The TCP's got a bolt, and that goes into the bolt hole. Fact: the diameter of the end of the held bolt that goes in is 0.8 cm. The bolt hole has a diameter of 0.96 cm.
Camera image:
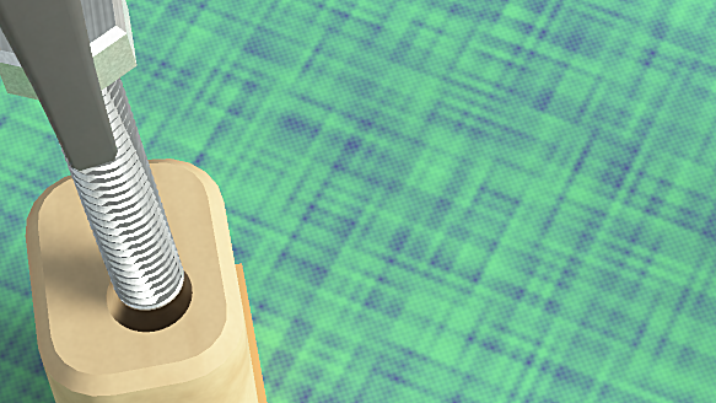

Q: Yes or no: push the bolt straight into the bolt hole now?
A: No. Swing the bolt's top 4° right and 3° closer to the camera, pivoting on its tip. Shift the bolt 0.8 mm closer to the camera. Then guide it straight in.
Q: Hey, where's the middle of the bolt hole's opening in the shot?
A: (149, 294)
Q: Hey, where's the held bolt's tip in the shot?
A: (149, 281)
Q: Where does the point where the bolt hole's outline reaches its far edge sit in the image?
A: (141, 258)
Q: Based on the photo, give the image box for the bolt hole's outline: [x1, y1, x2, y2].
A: [106, 257, 192, 332]
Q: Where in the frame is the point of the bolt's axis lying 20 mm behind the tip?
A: (113, 178)
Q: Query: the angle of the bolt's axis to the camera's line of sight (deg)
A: 35°
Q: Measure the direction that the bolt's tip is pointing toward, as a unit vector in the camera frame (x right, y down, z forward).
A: [0.08, 0.60, 0.80]
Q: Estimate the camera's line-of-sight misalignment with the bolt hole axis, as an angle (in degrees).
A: 31°
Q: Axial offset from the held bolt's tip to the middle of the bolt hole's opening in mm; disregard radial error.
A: 1.3 mm
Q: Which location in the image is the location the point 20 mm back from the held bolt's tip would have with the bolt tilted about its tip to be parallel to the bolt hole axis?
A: (127, 183)
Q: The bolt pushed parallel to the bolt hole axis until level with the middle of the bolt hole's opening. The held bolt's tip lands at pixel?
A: (151, 287)
